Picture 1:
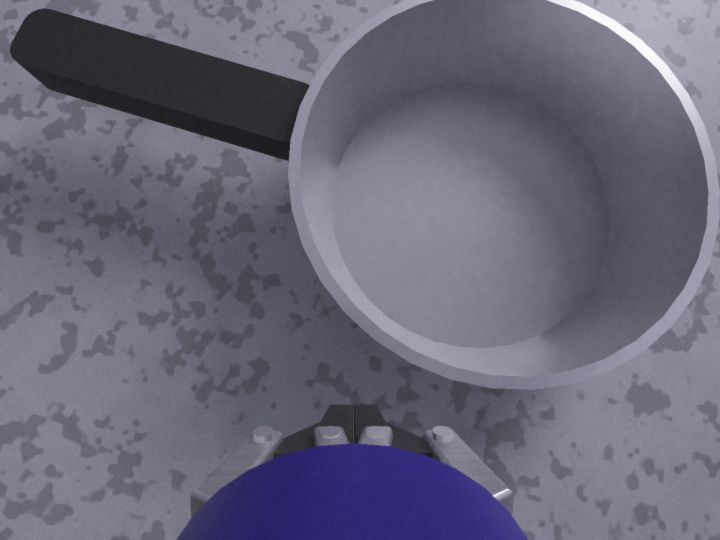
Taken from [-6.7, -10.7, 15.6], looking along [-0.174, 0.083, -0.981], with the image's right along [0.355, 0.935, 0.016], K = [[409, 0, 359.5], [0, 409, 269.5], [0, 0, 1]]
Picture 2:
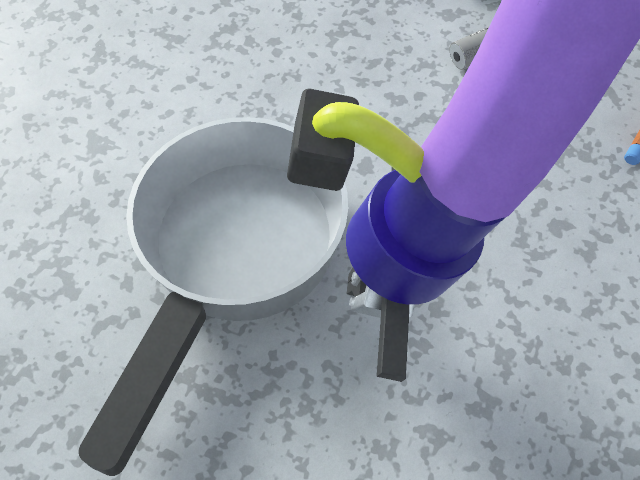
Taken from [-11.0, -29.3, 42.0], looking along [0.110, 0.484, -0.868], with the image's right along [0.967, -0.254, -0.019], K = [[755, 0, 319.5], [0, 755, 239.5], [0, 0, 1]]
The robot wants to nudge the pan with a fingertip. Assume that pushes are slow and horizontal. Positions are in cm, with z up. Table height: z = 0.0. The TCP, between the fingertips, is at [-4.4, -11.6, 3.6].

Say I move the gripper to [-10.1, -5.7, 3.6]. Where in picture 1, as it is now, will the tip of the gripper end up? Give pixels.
[463, 191]

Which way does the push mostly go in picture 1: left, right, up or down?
up

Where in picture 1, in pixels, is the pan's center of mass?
[458, 191]

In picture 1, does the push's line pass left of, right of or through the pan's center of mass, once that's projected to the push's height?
Through it

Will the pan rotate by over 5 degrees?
No

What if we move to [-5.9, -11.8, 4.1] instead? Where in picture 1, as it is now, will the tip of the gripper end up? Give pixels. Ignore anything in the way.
[325, 392]
